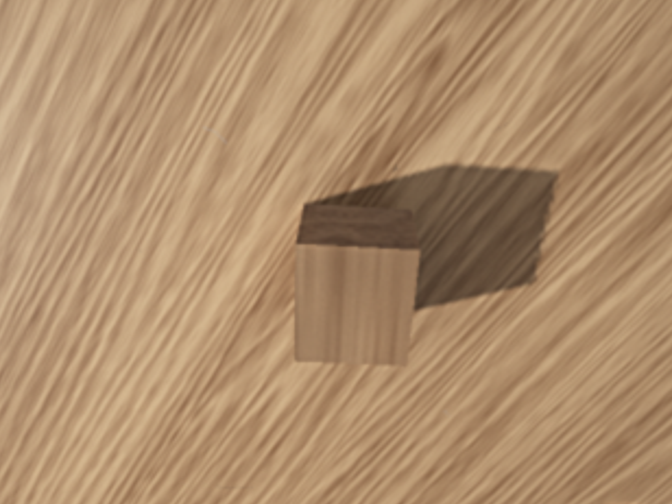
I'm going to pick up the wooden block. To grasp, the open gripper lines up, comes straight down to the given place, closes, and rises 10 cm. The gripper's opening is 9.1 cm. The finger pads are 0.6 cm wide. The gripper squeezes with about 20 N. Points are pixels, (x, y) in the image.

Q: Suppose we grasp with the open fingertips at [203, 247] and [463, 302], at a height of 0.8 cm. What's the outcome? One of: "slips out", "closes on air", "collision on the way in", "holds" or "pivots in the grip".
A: holds
